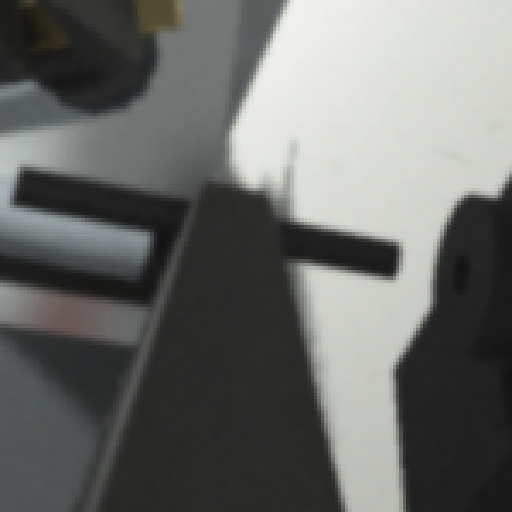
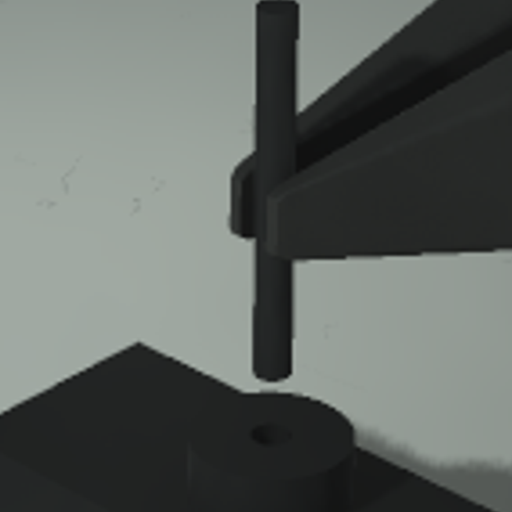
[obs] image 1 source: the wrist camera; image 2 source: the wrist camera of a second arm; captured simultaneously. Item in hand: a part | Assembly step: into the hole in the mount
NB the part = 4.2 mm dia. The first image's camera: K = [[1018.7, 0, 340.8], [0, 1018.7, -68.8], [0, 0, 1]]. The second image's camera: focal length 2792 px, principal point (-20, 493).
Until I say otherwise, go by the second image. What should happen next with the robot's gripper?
It's lined up and straight, so guide it straight in.
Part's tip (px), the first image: (395, 261)
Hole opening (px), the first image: (461, 273)
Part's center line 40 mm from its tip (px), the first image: (30, 188)
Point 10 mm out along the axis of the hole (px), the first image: (377, 258)
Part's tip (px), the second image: (272, 371)
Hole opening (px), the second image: (271, 434)
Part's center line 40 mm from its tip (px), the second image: (277, 20)
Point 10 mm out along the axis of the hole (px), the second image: (273, 354)
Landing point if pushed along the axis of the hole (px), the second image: (270, 434)
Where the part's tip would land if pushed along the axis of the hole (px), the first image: (461, 273)
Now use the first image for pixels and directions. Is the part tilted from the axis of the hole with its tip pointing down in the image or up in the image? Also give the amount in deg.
Down, 0.6 degrees
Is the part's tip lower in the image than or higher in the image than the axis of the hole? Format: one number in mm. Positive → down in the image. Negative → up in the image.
0
